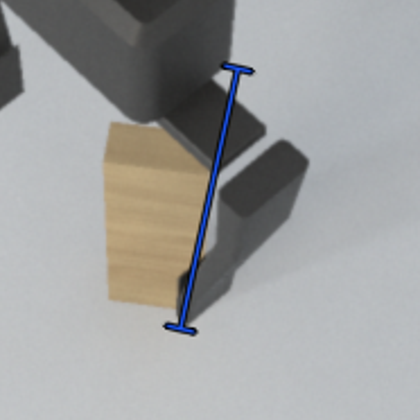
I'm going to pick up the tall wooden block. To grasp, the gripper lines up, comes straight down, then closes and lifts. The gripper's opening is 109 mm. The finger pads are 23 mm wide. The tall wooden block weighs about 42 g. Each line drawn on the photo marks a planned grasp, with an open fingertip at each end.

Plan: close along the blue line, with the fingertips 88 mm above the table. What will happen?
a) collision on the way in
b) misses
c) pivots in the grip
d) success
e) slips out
d
